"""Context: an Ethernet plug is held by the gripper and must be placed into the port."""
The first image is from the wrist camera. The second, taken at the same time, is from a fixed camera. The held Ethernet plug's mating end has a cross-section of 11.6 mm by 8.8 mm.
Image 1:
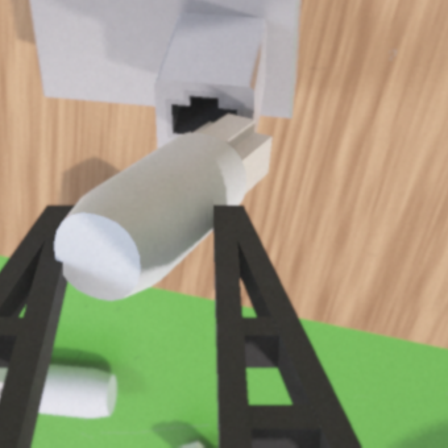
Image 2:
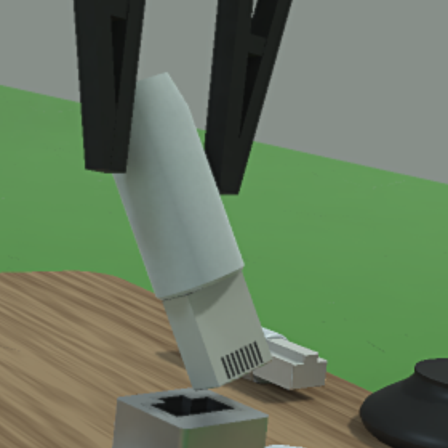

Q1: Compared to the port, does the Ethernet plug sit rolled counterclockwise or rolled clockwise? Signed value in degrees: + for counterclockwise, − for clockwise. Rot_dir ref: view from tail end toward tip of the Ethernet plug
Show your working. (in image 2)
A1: Across its tip, its midline runs from x=206, y=389 to x=260, y=362
Matched to the port, that would run from x=206, y=389 to x=260, y=362
So it's rolled about 0°
Answer: 0

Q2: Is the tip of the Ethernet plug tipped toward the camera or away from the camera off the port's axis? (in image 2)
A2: Toward

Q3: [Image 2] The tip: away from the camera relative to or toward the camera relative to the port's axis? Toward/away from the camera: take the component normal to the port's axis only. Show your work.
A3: Image 2: tip at x=233, y=376, port at x=192, y=406
Image 1: tip at x=239, y=146, port at x=204, y=121
Let g be the gap along the axis, d the offset away from image 2's camera, and s the offset to the right in image 2
s ≈ 5.8 mm
In image 2 it looks 5.3 mm out along the axis: 0.96 g + 0.28 d = 5.3
In image 1 it looks 2.7 mm out along the axis: 0.64 g - 0.66 d + 0.39 s = 2.7
Solving: g = 4.5 mm, d = 3.7 mm
Answer: Away

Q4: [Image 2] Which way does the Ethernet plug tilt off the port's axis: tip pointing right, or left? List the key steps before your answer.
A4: Tip at x=233, y=376
30 mm back along its center line: x=169, y=193
If it were straight, that would be at x=254, y=184
The difference has a component of 84.1 px left
At about 6.49 px/mm, that's 84.1 / 6.49 = 13.0 mm
Its tail end leans asin(13.0 / 30) = 26° that way, so its tip points right
Answer: Right
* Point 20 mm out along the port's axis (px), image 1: x=184, y=200
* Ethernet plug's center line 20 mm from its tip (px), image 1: x=191, y=183
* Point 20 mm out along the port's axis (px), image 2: x=206, y=278
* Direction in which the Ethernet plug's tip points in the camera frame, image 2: [0.33, 0.94, 0.00]
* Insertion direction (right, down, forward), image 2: [-0.10, 0.99, 0.11]
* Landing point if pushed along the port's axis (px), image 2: x=230, y=404
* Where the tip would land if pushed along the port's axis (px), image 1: x=242, y=130

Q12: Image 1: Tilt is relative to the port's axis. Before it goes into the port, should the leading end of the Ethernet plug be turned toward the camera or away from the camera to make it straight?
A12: toward

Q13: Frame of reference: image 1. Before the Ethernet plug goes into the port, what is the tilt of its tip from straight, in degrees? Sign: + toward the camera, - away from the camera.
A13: -19°
